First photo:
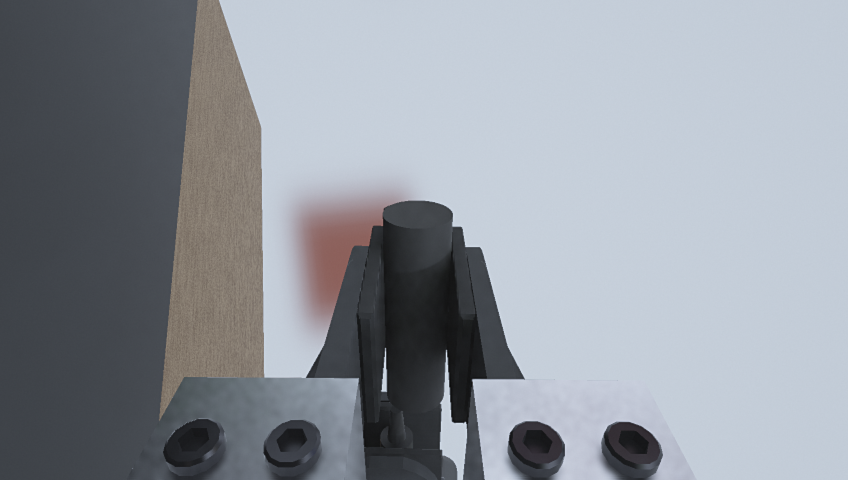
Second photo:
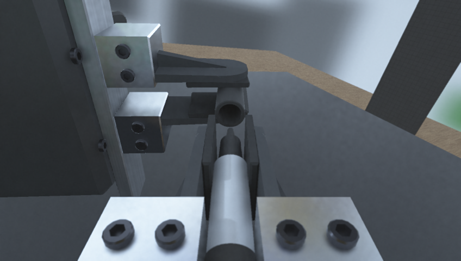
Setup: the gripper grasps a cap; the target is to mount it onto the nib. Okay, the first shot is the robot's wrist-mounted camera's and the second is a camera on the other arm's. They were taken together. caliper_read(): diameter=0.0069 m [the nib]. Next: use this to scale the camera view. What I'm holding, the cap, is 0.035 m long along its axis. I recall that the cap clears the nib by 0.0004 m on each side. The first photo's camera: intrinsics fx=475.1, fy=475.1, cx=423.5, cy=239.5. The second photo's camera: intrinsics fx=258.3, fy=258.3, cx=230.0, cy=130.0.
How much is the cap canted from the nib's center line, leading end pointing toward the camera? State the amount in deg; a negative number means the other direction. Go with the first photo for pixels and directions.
0

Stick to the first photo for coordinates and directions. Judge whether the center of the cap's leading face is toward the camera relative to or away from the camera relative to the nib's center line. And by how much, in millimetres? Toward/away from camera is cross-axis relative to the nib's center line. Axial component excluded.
0.4 mm toward

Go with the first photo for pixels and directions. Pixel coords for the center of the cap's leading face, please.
x=415, y=392

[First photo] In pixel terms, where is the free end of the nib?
x=396, y=409

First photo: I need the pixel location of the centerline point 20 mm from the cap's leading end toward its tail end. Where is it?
x=416, y=298

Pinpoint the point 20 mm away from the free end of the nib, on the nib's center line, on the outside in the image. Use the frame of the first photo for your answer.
x=395, y=319

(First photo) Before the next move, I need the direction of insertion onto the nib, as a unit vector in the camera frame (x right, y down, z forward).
[-0.02, 0.89, 0.46]

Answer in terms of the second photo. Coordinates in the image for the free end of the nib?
x=230, y=130

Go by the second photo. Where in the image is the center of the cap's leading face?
x=229, y=114

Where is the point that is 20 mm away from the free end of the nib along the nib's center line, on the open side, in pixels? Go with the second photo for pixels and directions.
x=230, y=102

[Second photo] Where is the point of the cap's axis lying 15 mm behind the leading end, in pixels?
x=230, y=95

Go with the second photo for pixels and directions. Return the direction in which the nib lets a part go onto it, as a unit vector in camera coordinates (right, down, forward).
[0.00, 0.54, -0.84]

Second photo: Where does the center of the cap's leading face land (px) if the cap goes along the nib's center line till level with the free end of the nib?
x=229, y=121

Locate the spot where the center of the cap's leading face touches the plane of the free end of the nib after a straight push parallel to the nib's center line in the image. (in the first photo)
x=415, y=410

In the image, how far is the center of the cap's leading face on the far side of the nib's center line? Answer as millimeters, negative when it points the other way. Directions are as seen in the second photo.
-3.5
